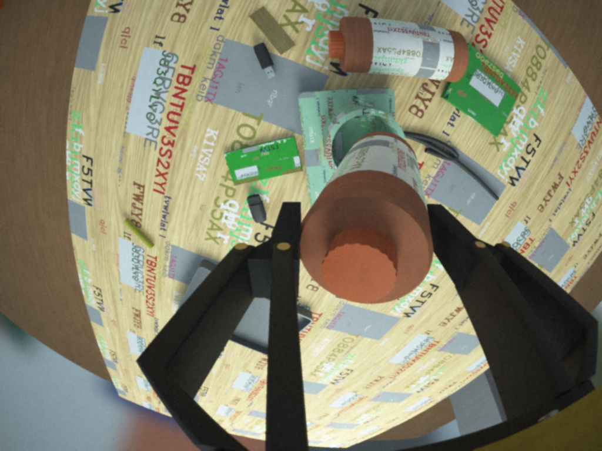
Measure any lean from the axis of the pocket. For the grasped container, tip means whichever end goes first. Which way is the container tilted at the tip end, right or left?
Right
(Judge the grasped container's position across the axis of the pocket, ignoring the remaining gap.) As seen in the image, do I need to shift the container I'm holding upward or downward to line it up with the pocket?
upward
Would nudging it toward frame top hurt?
No
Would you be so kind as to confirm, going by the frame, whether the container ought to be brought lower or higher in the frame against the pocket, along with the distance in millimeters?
Higher, 4 mm
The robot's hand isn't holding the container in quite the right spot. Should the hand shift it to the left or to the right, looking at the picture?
It should shift it to the left.
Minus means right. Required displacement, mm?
6 mm
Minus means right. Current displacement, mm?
-6 mm
